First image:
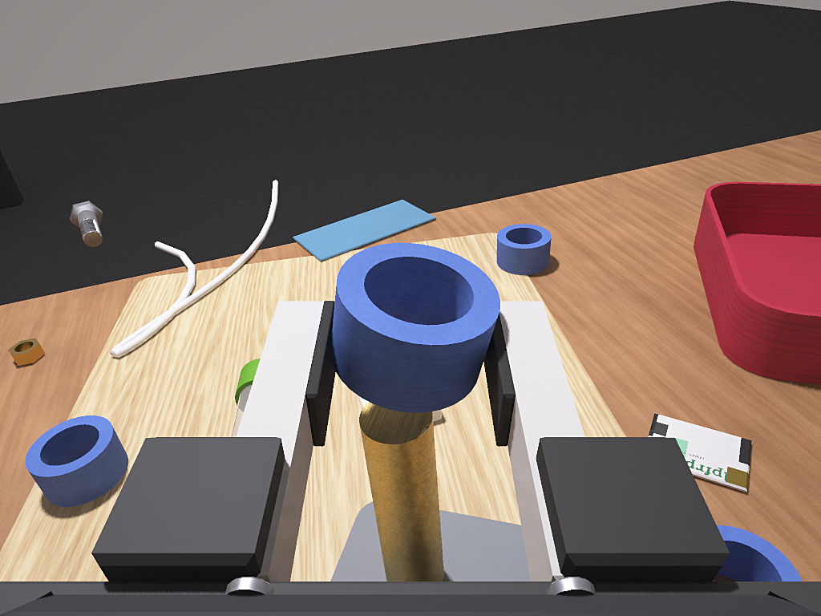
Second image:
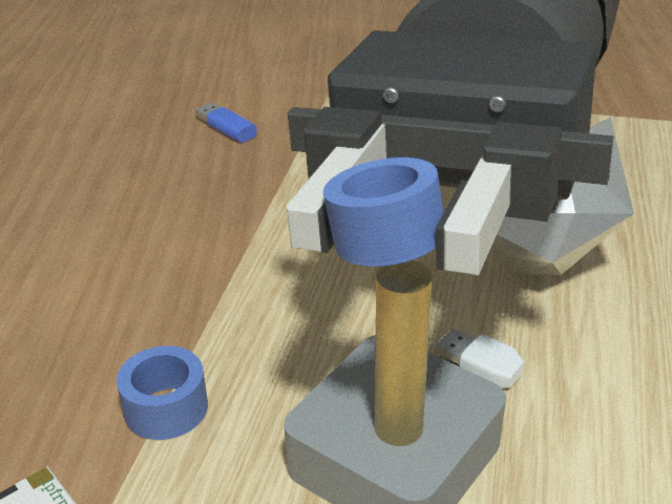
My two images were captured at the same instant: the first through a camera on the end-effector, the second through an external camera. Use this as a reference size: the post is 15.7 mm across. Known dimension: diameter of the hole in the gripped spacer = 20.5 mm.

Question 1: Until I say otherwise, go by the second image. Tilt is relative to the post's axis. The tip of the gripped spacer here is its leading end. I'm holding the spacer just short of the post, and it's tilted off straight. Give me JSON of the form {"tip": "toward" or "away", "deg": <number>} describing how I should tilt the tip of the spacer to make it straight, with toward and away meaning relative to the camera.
{"tip": "away", "deg": 8}

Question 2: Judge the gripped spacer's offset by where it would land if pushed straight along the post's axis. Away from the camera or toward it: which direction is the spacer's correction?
Away from the camera.

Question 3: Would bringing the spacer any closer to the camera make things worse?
Yes
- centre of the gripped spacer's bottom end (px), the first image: x=405, y=355
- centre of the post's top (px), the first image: x=395, y=416
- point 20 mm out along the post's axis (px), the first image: x=386, y=341
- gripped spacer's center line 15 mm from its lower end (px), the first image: x=417, y=297
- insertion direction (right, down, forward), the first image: [0.07, 0.83, 0.56]
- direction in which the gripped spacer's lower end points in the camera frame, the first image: [-0.15, 0.77, 0.62]
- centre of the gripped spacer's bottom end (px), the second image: x=390, y=238
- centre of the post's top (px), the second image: x=403, y=275
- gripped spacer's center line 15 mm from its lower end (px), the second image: x=381, y=188
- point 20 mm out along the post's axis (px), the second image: x=405, y=216
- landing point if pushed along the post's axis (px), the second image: x=389, y=279
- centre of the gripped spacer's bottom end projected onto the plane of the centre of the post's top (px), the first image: x=411, y=405

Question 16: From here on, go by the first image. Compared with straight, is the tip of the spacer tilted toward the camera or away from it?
The tip is tilted 6° away from the camera.

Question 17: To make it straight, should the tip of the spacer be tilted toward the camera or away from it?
The tip should be tilted 6° toward the camera.
